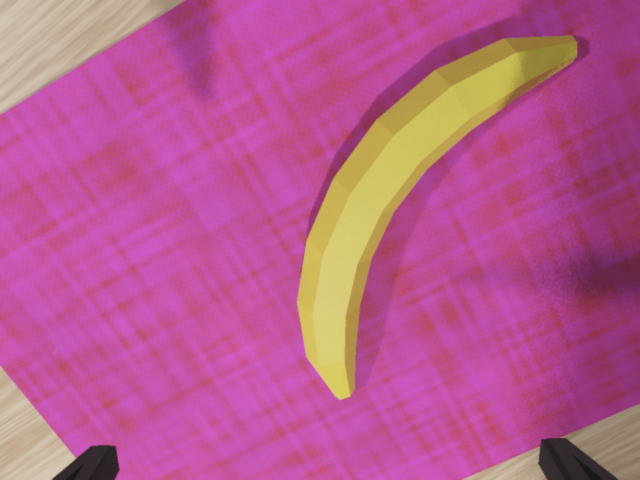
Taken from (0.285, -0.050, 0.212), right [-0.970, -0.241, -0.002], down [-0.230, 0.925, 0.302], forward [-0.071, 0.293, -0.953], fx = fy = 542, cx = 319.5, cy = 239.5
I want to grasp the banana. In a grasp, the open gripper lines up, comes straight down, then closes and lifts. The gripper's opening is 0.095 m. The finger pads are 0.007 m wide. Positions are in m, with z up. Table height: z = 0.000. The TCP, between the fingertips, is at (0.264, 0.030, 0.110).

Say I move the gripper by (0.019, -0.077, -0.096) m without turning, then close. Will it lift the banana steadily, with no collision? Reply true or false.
false
